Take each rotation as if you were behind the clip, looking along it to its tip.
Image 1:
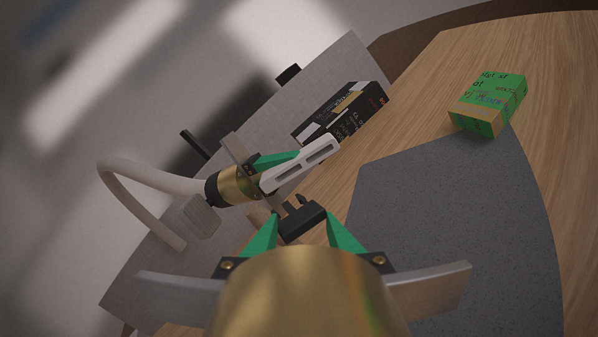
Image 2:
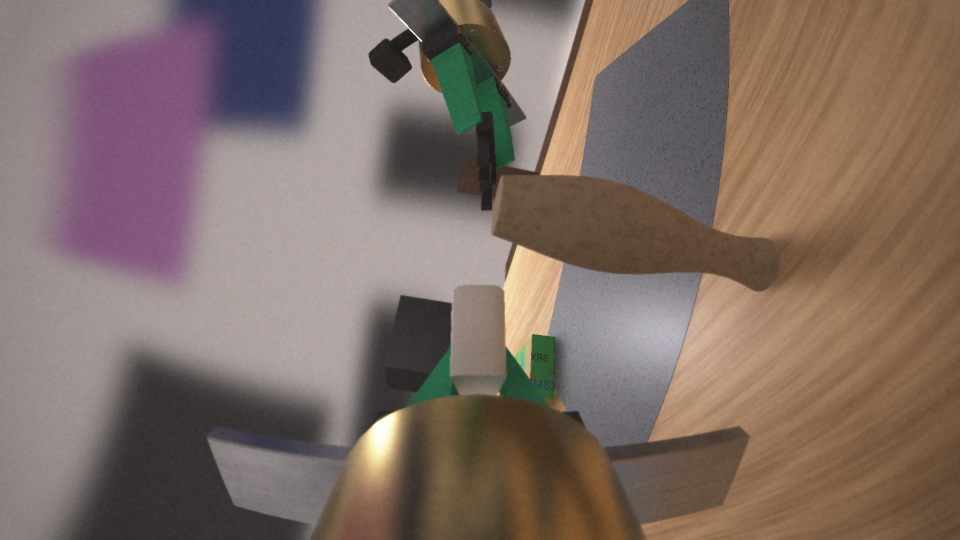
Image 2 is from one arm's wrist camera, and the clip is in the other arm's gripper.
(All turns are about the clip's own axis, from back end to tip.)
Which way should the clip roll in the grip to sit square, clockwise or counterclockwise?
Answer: Clockwise
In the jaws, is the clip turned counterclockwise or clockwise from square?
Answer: Counterclockwise
